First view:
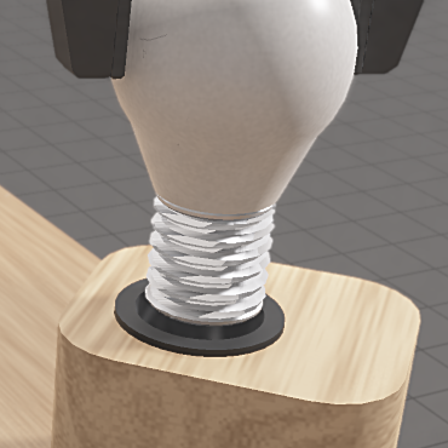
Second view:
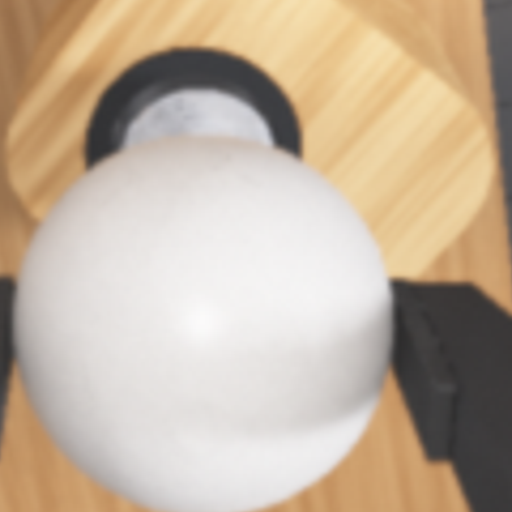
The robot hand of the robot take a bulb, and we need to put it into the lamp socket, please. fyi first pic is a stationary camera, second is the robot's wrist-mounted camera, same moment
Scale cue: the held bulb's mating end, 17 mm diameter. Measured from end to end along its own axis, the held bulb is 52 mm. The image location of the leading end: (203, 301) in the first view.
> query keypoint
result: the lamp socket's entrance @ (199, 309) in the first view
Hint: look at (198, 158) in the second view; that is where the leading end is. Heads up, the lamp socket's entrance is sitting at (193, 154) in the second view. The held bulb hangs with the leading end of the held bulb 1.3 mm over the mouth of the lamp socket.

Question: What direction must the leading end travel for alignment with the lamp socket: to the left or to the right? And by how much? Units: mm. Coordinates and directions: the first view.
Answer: 0.5 mm left
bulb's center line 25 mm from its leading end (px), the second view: (200, 261)
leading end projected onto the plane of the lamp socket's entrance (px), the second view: (198, 154)
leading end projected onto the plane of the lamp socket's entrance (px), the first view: (203, 309)
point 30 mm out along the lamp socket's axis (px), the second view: (195, 279)
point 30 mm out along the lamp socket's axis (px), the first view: (221, 107)
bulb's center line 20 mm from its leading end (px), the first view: (218, 169)
